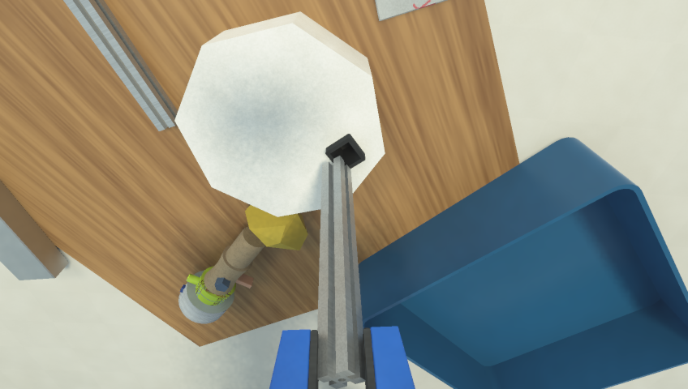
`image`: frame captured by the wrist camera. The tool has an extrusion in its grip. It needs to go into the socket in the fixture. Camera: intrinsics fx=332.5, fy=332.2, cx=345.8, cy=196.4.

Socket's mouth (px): x=345, y=156
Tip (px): x=336, y=167
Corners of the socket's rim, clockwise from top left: x=329, y=153, x=348, y=142, x=361, y=158, x=342, y=169
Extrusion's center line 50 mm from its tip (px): x=338, y=250
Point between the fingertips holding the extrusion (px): x=340, y=335
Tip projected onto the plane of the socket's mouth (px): x=336, y=166
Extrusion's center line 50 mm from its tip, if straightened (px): x=335, y=239

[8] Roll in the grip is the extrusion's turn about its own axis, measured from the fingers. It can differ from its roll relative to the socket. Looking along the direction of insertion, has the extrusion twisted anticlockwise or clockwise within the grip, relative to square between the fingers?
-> anticlockwise

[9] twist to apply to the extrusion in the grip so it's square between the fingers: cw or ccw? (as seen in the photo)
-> cw

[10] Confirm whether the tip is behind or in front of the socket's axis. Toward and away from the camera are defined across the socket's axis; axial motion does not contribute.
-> Behind

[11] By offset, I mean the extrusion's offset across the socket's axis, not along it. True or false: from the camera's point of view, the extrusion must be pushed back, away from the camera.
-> False

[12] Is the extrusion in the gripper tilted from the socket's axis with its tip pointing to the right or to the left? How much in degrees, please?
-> Left, 1.4°

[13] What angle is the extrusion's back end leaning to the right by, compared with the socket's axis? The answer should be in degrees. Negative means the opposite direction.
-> 1.4

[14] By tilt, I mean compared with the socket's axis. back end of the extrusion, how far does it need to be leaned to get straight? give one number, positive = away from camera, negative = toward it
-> -6.3°

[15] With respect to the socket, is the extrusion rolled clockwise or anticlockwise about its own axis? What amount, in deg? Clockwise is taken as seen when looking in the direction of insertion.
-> Clockwise, 3.2°
